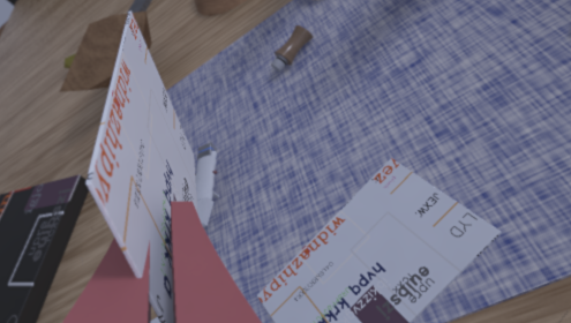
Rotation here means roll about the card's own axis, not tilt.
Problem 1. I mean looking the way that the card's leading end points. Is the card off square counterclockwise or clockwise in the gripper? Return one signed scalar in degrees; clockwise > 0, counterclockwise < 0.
-21
